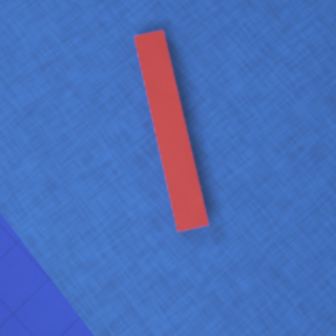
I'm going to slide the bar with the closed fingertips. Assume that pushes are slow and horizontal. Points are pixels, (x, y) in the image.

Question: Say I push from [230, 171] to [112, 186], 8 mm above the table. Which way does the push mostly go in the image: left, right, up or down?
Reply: left

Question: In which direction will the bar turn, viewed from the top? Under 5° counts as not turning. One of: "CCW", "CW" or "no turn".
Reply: CW
